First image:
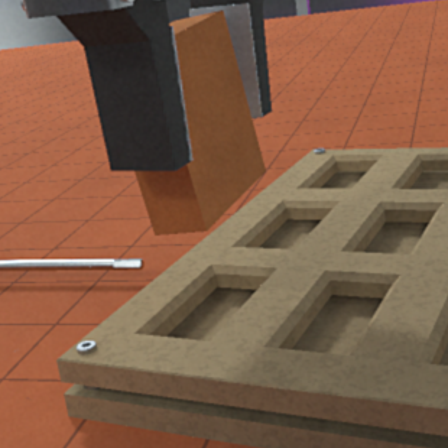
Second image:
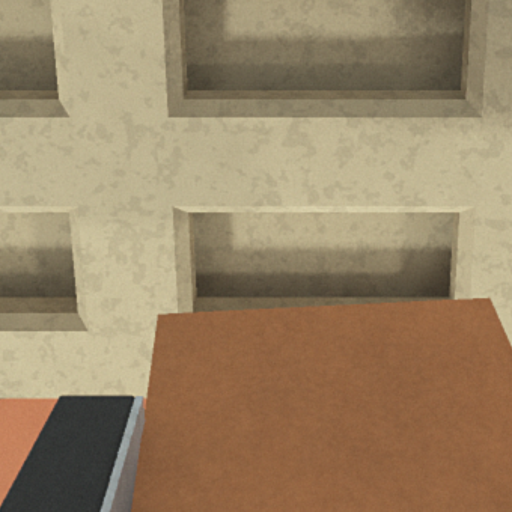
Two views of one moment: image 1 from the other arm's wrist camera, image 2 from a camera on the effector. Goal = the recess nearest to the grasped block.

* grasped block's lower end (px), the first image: (213, 201)
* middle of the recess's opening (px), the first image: (210, 298)
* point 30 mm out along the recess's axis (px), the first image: (194, 192)
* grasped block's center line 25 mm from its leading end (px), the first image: (187, 109)
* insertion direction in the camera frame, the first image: [0.14, 0.95, 0.29]
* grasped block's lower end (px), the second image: (325, 355)
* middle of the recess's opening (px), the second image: (323, 270)
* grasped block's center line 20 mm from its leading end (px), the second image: (346, 503)
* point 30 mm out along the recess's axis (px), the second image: (328, 404)
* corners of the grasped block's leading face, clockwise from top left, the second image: (157, 313), (489, 297), (479, 393), (165, 411)
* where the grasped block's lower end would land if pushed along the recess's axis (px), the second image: (321, 241)
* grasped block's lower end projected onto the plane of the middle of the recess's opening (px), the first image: (227, 299)
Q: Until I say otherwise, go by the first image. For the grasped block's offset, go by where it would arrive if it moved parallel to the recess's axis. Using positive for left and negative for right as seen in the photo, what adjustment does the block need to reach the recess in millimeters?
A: +4.5 mm
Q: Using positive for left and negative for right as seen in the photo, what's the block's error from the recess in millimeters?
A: -4.5 mm
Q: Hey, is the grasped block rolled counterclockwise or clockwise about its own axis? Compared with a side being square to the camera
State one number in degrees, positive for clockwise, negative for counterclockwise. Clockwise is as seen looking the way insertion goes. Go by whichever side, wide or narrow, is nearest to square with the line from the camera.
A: 31
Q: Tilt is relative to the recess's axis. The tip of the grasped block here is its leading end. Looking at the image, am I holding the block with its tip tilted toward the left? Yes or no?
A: No
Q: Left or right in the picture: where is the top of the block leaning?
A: Left
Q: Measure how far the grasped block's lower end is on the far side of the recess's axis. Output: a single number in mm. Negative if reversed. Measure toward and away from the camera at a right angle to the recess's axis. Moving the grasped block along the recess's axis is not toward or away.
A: -2.1
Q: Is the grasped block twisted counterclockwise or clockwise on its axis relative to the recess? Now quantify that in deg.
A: 0°
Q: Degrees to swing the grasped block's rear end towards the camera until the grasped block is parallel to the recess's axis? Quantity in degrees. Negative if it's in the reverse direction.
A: -1
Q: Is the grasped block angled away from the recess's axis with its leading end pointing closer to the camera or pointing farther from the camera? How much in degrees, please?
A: farther, 1°
